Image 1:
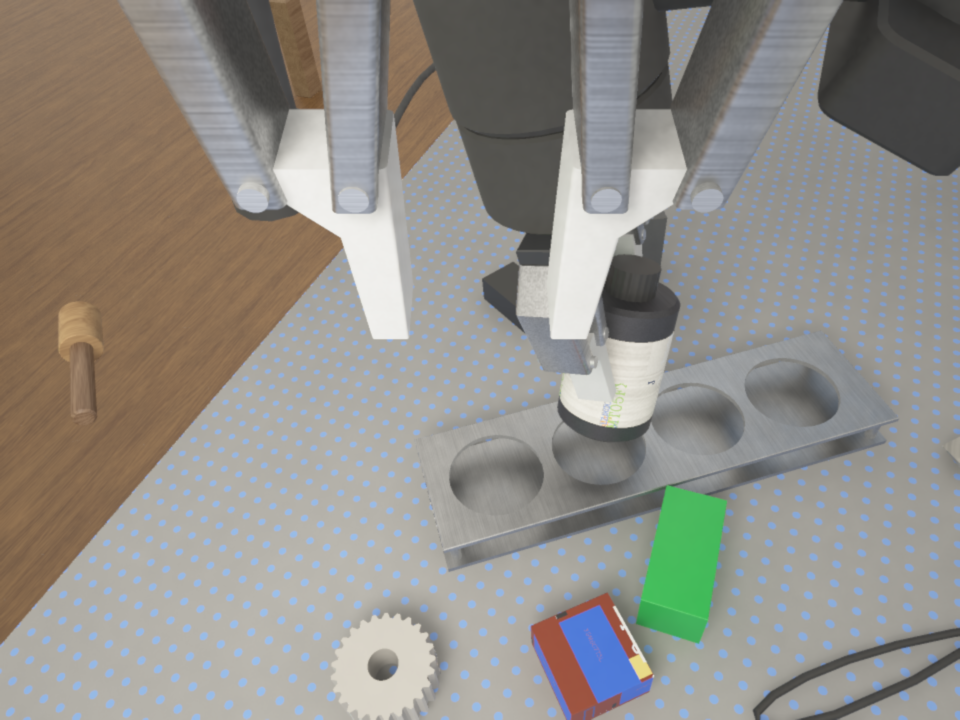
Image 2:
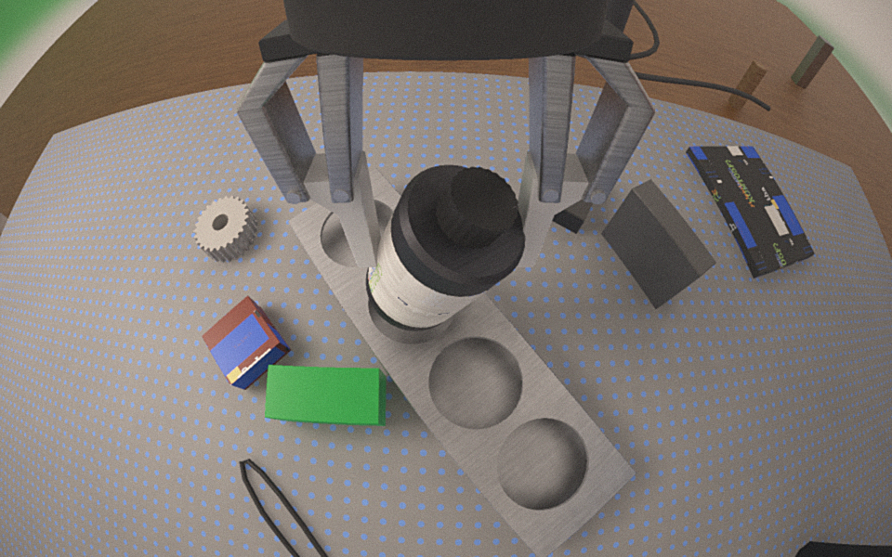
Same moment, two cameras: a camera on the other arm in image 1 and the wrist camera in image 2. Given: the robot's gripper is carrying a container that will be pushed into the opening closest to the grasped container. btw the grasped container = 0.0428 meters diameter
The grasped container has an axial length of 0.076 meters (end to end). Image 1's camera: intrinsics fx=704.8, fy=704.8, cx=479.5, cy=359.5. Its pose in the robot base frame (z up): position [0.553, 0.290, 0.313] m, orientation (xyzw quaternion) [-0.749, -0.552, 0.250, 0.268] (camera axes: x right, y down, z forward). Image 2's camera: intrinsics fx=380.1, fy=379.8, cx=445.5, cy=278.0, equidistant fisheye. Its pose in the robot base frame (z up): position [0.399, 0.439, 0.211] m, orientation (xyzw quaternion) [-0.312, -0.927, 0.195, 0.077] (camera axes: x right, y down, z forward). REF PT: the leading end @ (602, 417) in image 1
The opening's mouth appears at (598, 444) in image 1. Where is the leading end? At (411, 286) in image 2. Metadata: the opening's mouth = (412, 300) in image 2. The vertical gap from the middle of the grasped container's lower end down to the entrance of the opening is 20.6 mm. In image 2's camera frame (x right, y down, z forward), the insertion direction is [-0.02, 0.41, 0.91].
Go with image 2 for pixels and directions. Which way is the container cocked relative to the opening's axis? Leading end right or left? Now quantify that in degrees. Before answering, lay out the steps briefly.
Leading end at (411, 286)
50 mm back along its center line: (452, 237)
If it were straight, that would be at (402, 227)
The difference has a component of 47.4 px right
At about 2.99 px/mm, that's 47.4 / 2.99 = 15.9 mm
Its tail end leans asin(15.9 / 50) = 19° that way, so its leading end points left
Final answer: left, 19°

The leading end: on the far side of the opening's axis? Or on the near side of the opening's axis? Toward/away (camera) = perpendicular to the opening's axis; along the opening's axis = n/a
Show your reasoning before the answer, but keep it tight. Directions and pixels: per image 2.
Image 2: leading end at (411, 286), opening at (412, 300)
Image 1: leading end at (602, 417), opening at (598, 444)
Let g be the gap along the axis, d the offset away from image 2's camera, and s the offset to the right in image 2
s ≈ 0.9 mm
In image 2 it looks 6.6 mm out along the axis: 0.36 g + 0.93 d - 0.01 s = 6.6
In image 1 it looks 12.8 mm out along the axis: 0.59 g + 0.02 d + 0.81 s = 12.8
Solving: g = 20.5 mm, d = -0.8 mm
Final answer: near side

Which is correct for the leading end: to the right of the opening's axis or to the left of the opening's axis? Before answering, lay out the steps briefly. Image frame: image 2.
Leading end at (411, 286), opening at (412, 300)
Gap along the axis ≈ 20.6 mm
Pushed straight in, it lands at (414, 302)
Its miss has a component of 1.7 px right
Scale that way ≈ 1.99 px/mm
Offset = 1.7 / 1.99 = 0.9 mm
Final answer: right

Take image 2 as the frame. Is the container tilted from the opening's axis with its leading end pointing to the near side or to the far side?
far side
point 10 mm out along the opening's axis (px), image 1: (599, 432)
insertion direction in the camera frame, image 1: [0.08, 0.68, 0.73]
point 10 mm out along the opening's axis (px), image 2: (411, 293)
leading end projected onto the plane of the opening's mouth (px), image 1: (600, 443)
